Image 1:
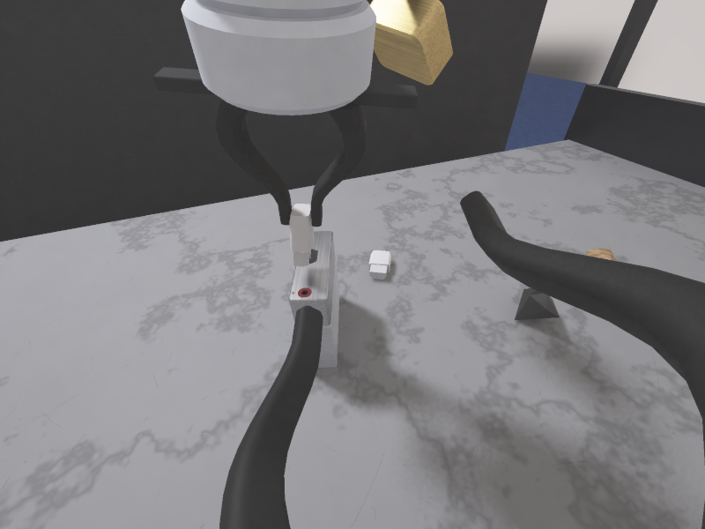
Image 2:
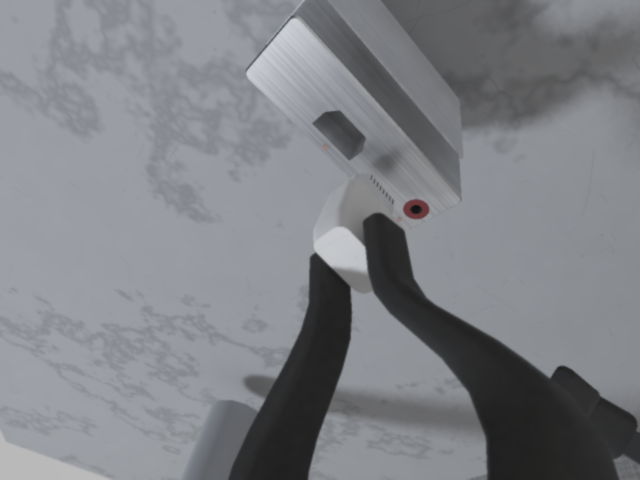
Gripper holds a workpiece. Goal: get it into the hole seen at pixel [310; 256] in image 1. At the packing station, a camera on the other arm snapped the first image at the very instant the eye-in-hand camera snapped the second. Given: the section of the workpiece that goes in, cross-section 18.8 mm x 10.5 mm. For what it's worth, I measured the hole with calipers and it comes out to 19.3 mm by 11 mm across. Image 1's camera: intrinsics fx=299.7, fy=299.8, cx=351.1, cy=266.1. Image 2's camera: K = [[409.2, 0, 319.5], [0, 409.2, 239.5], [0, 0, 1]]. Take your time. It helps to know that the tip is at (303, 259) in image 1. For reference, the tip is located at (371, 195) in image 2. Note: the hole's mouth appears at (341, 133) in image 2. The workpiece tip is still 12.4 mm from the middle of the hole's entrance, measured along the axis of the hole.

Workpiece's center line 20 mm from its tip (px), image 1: (302, 235)
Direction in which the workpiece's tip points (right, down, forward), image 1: [-0.06, 0.84, 0.54]
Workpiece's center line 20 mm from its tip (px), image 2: (362, 224)
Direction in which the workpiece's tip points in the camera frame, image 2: [0.23, -0.54, 0.81]
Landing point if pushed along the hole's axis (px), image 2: (375, 174)
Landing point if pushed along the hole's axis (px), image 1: (305, 272)
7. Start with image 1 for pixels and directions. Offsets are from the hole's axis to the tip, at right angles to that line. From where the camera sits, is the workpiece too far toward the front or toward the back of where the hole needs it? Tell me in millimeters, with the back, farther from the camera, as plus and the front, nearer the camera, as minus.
-19.1 mm
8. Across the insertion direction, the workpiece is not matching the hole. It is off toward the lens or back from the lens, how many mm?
Toward the lens, 19.1 mm.
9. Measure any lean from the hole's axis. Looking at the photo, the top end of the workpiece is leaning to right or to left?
right
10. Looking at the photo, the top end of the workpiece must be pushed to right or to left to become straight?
left
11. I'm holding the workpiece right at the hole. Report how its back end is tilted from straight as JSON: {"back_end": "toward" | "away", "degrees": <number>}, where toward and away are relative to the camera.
{"back_end": "away", "degrees": 6}
